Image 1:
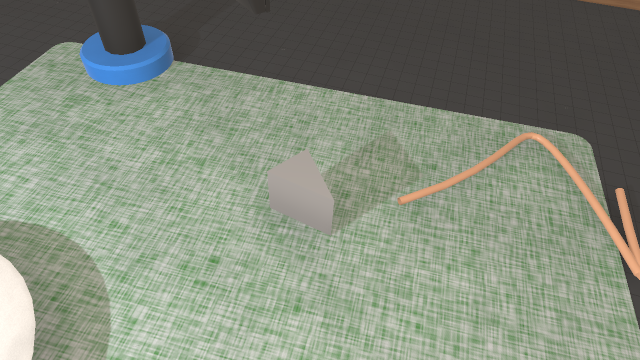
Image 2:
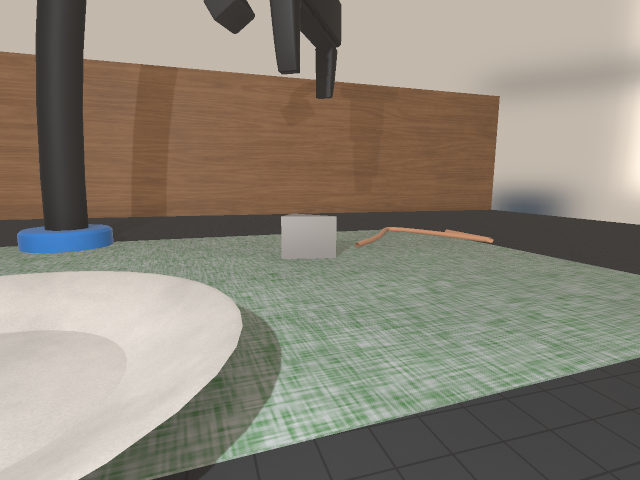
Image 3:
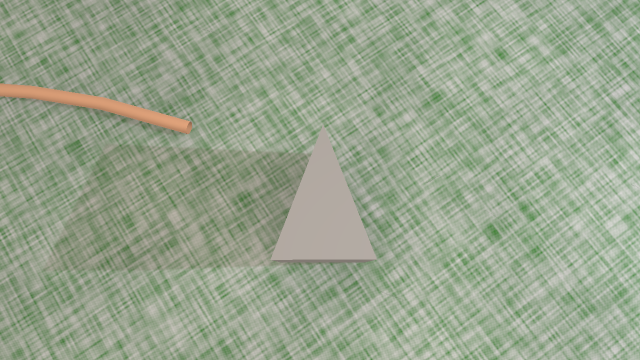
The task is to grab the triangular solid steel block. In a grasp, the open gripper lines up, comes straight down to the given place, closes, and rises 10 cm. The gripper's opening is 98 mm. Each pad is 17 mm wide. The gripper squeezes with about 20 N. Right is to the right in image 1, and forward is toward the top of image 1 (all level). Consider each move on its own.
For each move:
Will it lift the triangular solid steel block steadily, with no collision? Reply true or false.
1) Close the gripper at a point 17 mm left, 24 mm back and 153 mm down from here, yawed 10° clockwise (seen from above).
true
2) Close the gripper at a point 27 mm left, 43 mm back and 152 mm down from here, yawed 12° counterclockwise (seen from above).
true
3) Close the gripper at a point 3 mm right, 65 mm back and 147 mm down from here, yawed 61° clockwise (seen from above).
false
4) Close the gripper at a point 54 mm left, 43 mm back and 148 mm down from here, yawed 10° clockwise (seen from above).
false
